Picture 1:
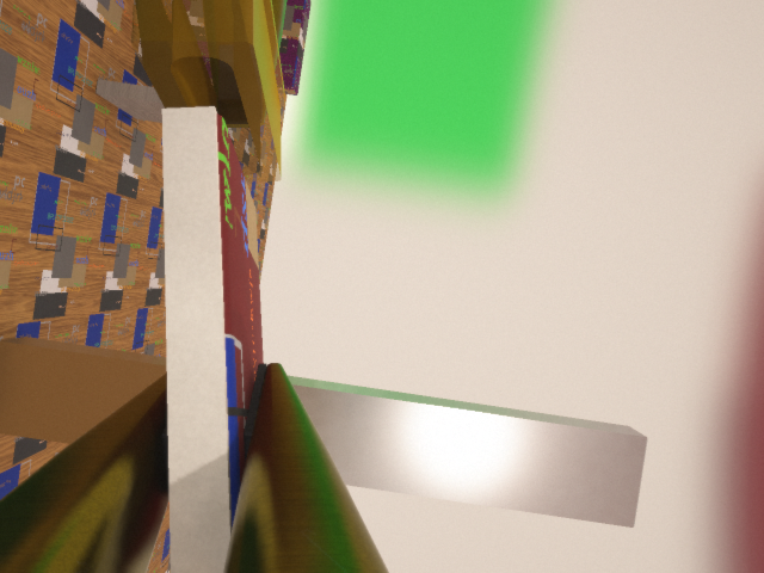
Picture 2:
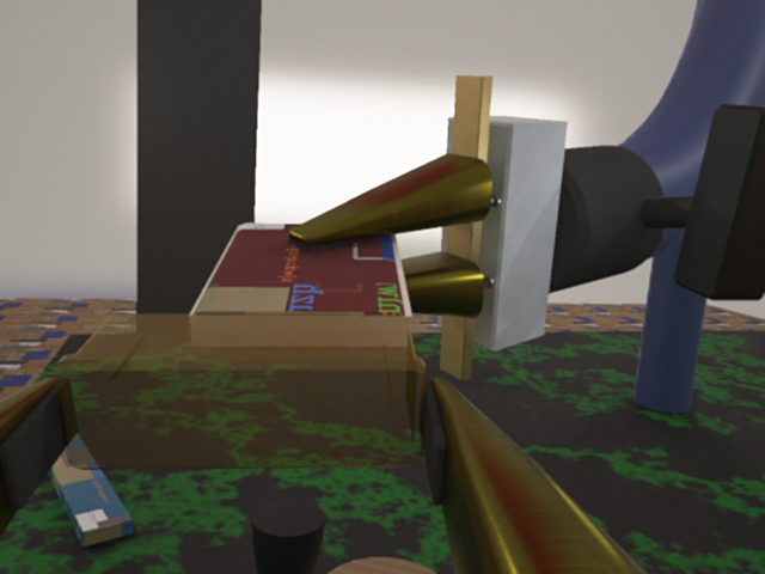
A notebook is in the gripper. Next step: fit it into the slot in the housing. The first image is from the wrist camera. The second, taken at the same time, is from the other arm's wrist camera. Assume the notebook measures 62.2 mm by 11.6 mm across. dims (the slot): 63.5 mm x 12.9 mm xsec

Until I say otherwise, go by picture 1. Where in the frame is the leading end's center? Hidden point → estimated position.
(217, 171)

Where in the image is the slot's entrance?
(223, 127)

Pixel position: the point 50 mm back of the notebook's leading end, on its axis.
(225, 387)

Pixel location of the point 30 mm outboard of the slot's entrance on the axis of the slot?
(222, 242)

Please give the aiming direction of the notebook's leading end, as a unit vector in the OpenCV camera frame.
[-0.09, -0.98, 0.20]

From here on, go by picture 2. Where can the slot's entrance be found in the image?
(262, 356)

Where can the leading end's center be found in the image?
(300, 331)

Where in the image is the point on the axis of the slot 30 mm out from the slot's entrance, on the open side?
(275, 311)

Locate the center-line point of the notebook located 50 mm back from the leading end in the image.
(310, 267)

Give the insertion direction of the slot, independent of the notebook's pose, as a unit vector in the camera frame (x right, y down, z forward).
[0.04, 0.34, -0.94]

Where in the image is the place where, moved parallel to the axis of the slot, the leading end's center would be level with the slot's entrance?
(295, 355)

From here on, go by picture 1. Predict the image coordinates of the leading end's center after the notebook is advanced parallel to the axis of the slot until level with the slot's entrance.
(218, 111)

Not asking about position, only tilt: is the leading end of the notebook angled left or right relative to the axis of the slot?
left

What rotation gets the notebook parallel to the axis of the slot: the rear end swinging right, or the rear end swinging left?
left

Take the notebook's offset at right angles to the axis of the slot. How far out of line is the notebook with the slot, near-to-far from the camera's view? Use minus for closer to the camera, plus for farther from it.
-8 mm

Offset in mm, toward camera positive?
8 mm

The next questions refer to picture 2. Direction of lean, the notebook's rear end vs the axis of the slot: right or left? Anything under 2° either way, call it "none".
none

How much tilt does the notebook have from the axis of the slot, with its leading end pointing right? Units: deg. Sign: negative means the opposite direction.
1
